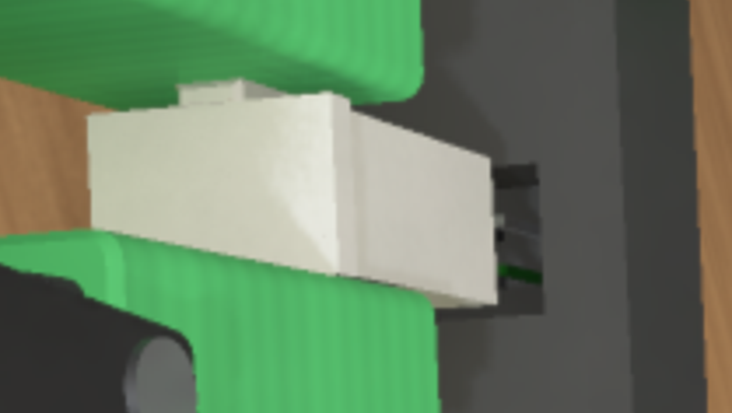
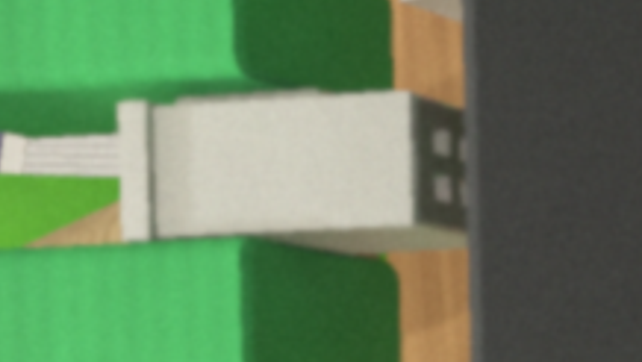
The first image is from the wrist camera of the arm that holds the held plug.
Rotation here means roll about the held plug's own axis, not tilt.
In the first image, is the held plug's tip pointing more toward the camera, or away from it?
Away
